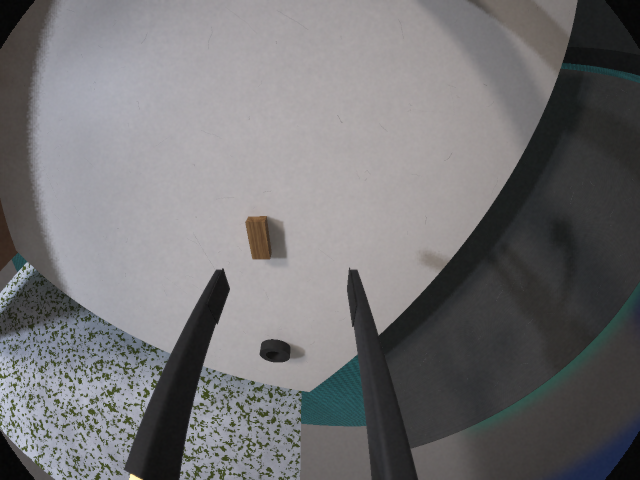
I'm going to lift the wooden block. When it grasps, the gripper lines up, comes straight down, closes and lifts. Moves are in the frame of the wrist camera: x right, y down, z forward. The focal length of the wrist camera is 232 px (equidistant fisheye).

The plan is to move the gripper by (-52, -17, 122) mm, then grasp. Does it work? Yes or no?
Yes
